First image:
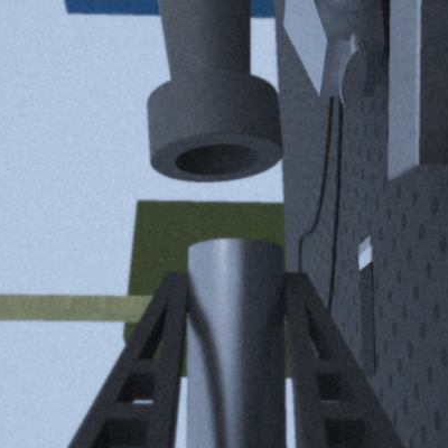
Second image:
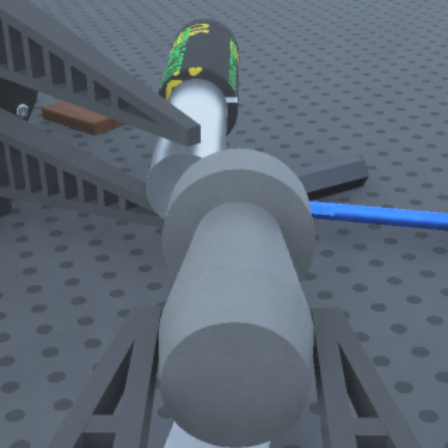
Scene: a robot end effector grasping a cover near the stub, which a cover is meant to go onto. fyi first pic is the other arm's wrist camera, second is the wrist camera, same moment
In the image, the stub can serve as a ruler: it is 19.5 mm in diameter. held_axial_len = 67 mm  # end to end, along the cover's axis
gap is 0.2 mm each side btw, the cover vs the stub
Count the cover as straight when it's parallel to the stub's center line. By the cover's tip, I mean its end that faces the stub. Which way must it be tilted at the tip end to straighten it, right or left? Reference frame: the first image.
left
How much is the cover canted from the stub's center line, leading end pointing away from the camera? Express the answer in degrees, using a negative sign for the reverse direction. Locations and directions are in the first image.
0
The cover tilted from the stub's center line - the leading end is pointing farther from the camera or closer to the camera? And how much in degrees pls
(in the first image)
0°
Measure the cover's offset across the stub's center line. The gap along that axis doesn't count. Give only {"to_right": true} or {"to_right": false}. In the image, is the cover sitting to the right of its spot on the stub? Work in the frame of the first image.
{"to_right": false}
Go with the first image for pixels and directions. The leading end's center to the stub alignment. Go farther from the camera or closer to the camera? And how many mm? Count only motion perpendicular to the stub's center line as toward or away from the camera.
13.7 mm closer
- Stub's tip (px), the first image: [236, 250]
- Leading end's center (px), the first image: [217, 160]
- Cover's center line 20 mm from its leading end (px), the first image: [211, 81]
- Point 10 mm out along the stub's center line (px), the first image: [236, 203]
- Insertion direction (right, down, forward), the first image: [0.00, 0.98, -0.19]
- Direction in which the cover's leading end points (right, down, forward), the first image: [0.08, 0.98, -0.18]
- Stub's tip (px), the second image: [184, 190]
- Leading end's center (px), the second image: [239, 217]
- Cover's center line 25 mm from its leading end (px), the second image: [238, 265]
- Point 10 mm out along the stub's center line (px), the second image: [182, 207]
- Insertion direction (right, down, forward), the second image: [0.01, -0.52, 0.85]
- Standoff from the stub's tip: 24.6 mm
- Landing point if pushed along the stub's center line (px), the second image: [239, 173]
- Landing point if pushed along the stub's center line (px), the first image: [216, 263]
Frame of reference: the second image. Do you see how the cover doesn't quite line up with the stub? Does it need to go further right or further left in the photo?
It needs to go further left.
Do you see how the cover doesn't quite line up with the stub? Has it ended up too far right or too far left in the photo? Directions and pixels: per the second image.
It's ended up too far right.
